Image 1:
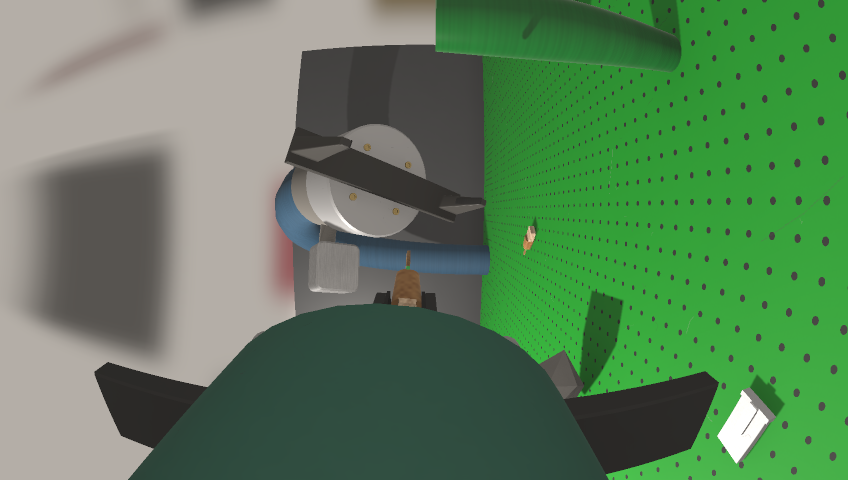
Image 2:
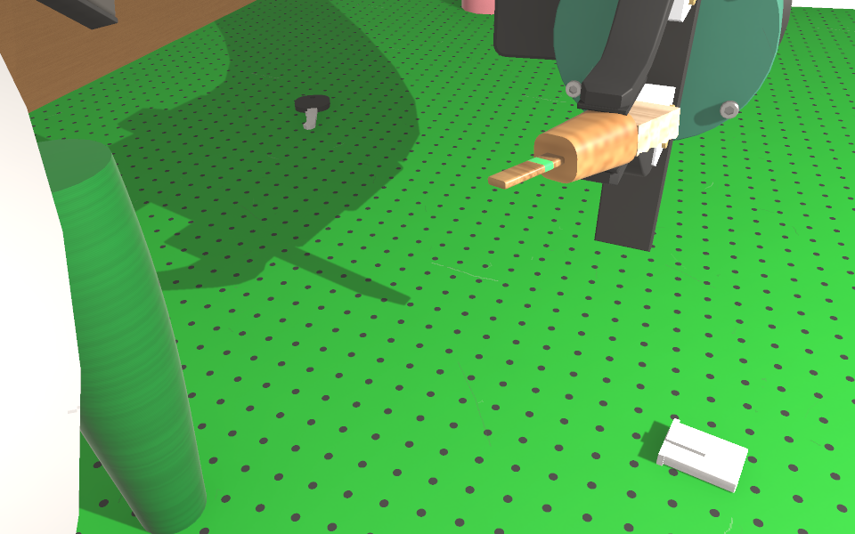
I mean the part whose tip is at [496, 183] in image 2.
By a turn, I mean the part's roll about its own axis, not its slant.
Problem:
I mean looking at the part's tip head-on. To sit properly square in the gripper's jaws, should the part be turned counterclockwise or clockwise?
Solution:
clockwise
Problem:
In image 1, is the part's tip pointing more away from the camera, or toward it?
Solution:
away
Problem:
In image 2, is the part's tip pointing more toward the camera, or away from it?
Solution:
toward
